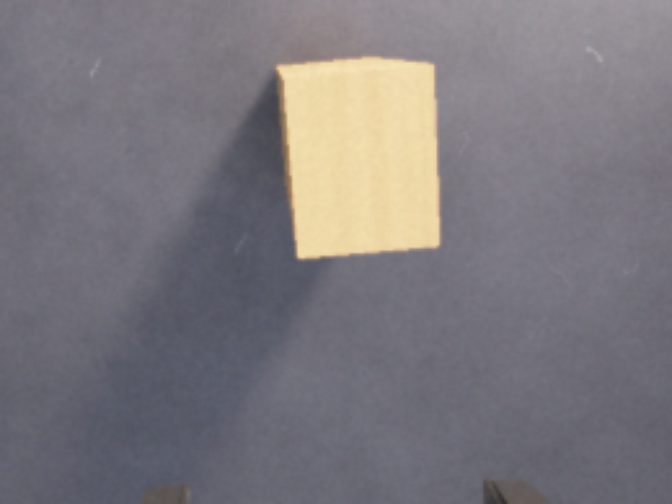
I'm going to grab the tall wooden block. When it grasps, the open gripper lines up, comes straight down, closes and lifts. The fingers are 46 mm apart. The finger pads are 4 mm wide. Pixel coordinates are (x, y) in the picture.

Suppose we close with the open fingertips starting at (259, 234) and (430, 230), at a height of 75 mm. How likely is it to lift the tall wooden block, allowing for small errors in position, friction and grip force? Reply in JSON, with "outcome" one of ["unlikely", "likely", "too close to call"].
{"outcome": "too close to call"}
